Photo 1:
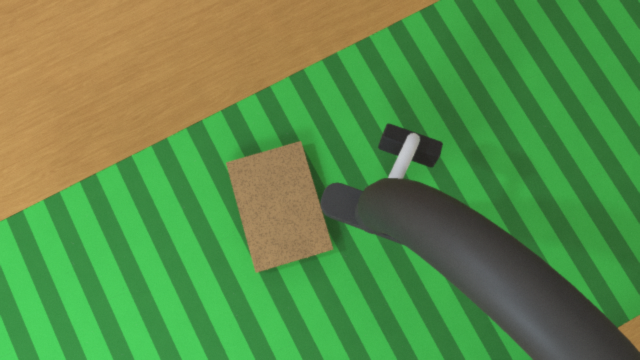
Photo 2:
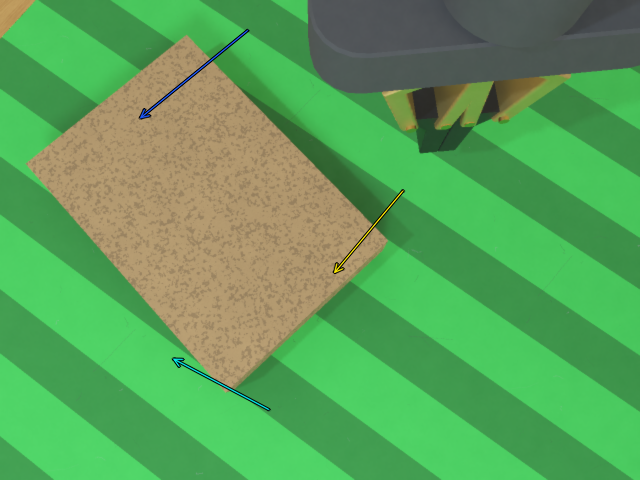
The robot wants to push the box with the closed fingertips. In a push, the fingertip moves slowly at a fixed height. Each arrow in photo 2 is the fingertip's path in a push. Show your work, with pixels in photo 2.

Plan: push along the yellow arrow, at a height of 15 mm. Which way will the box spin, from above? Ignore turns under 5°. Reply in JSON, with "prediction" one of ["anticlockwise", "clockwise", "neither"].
Center of mass: [209, 208]
Path: [402, 190] to [334, 272]
Looking along the push, its line passes 74 mm left of the center of mass.
Pushing on the left turns it clockwise.
Answer: {"prediction": "clockwise"}
